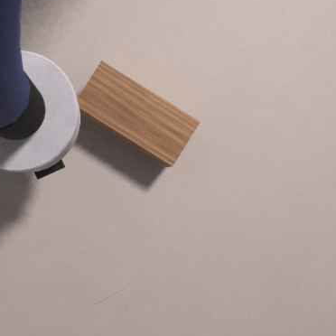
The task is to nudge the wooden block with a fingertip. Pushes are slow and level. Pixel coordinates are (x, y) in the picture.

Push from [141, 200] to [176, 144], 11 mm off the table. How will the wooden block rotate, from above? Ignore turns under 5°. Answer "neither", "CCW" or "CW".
CCW
